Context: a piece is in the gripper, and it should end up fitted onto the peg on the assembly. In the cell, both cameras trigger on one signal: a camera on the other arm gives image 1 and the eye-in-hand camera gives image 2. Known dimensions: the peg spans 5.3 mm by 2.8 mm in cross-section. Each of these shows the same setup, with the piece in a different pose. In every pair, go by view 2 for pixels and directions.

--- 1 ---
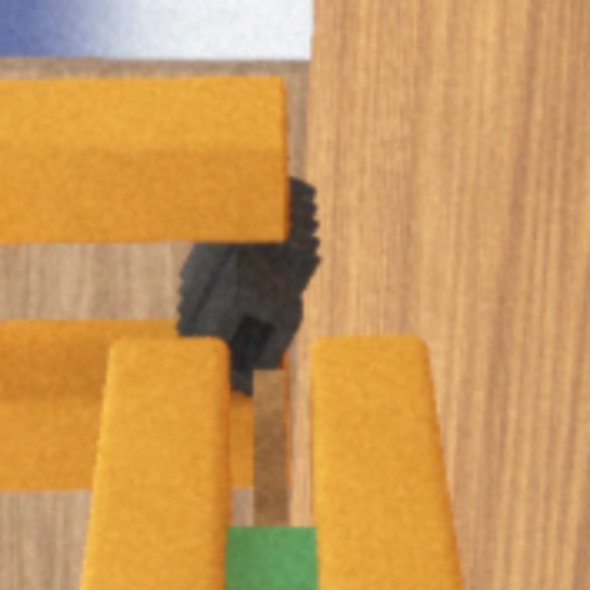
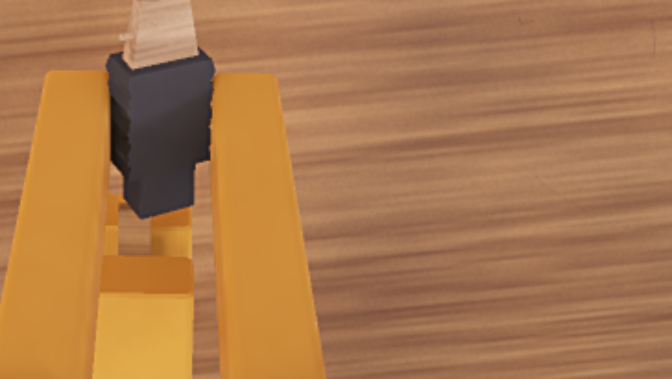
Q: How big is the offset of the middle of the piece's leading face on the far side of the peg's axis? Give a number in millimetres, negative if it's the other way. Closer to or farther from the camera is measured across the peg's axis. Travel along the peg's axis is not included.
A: -2.0
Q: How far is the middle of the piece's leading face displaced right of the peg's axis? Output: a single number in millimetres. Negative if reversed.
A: +3.8
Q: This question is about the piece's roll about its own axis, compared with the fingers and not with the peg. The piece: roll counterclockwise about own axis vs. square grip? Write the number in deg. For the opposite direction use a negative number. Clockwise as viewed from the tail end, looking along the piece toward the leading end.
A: +27
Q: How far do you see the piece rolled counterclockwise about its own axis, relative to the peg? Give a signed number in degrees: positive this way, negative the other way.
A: +27

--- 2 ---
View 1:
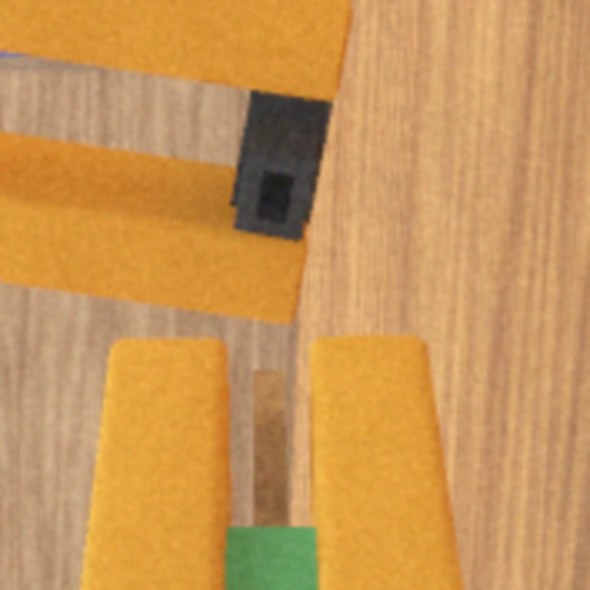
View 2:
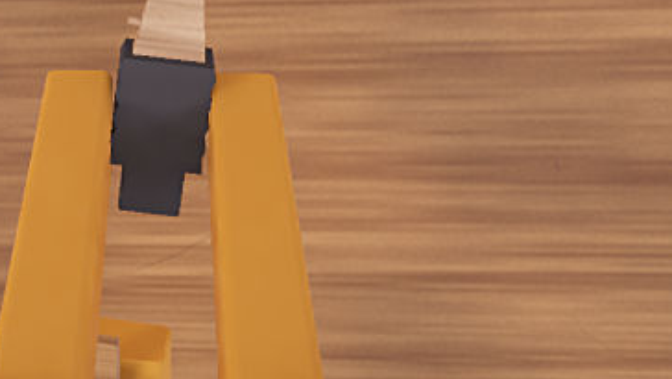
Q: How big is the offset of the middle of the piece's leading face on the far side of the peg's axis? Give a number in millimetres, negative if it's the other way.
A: -0.7
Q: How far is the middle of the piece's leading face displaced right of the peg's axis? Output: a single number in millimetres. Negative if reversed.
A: +7.3
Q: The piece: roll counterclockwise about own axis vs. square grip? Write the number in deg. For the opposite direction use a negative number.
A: 0
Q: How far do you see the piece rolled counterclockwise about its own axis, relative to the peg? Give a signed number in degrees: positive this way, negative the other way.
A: +10

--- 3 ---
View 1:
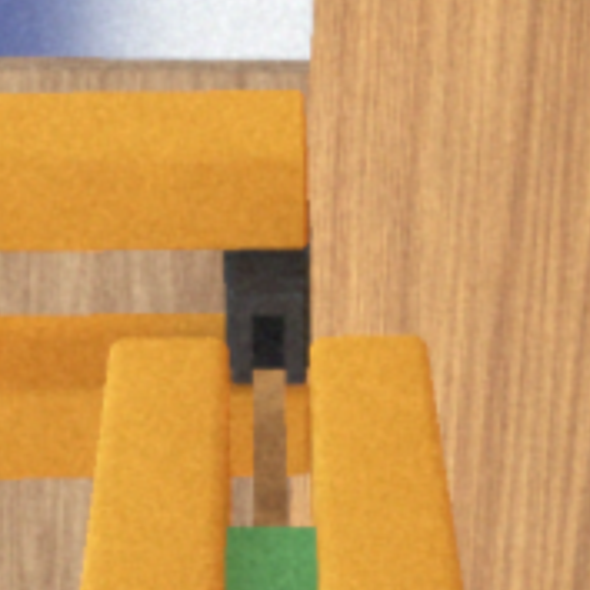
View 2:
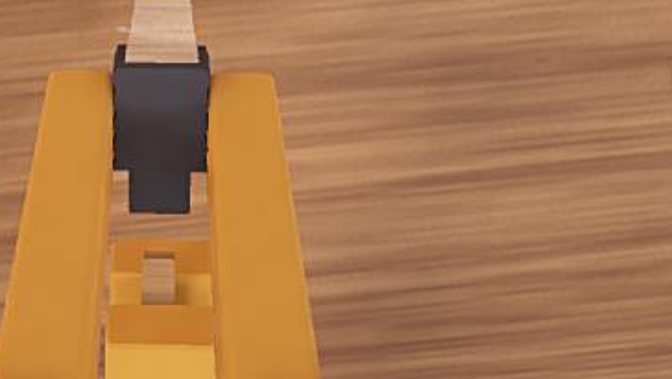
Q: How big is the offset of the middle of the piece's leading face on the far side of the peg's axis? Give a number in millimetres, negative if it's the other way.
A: 0.0
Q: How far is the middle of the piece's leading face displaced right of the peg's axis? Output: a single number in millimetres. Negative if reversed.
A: 0.0
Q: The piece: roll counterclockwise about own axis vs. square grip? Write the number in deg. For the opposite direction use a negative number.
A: 0
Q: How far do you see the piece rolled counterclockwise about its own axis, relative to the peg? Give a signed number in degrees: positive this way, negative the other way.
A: 0
